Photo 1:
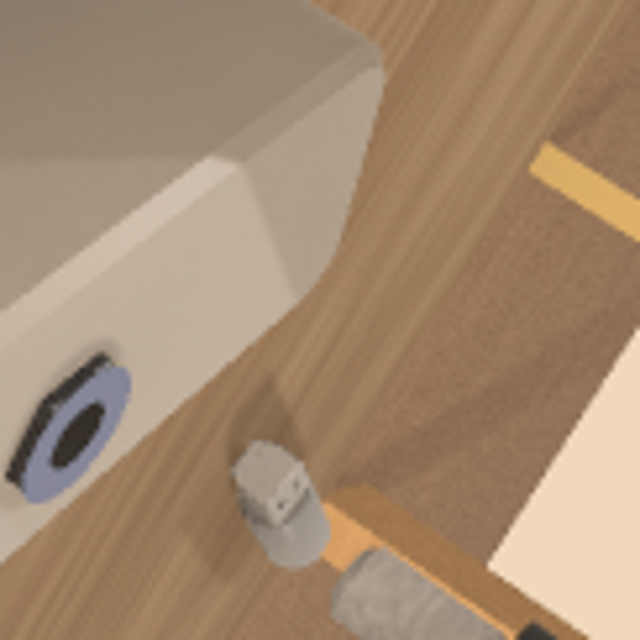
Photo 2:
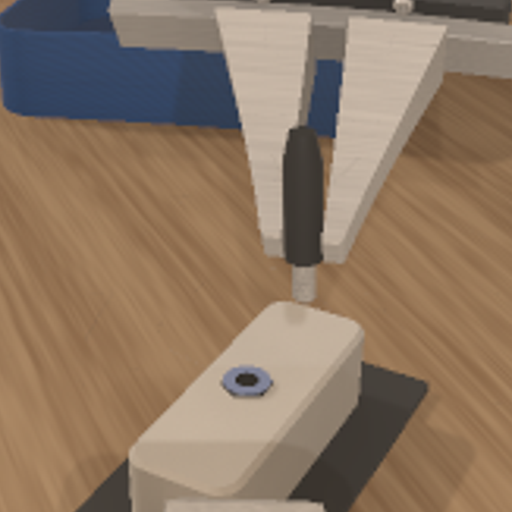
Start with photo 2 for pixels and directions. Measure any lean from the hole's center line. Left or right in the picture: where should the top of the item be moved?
Right

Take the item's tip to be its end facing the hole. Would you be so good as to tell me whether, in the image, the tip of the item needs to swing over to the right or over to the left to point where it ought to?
It needs to swing 3° over to the left.

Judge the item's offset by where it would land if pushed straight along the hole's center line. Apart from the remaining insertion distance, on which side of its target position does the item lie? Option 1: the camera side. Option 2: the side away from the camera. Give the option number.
1

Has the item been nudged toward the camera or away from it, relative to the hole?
Toward it

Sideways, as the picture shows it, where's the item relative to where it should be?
Too far right

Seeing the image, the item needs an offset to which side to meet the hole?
The left
